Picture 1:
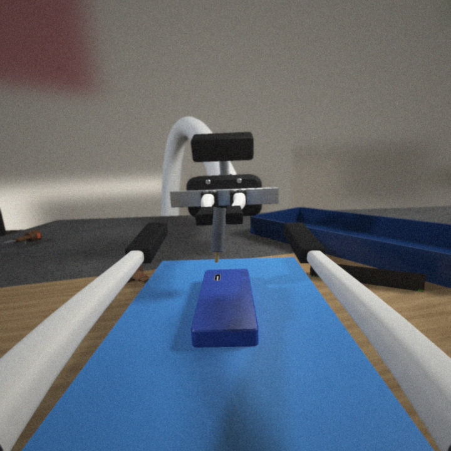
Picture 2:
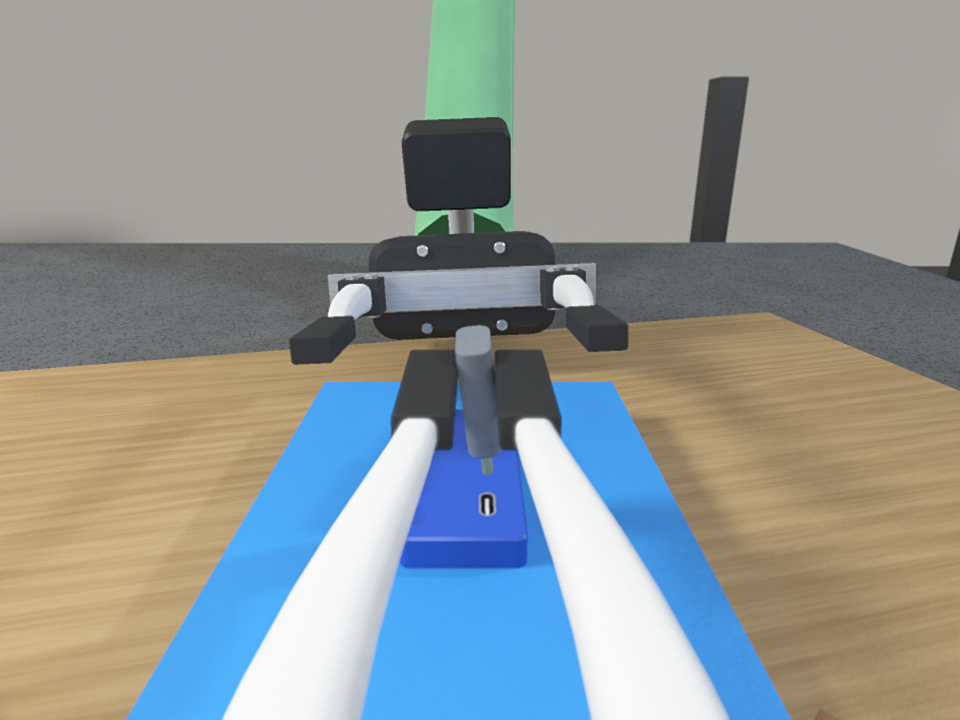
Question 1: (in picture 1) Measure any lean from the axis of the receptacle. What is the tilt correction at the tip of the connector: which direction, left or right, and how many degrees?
Right, 6°

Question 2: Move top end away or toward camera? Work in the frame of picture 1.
toward

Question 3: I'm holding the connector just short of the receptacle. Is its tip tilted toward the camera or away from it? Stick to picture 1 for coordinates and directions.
Toward the camera.
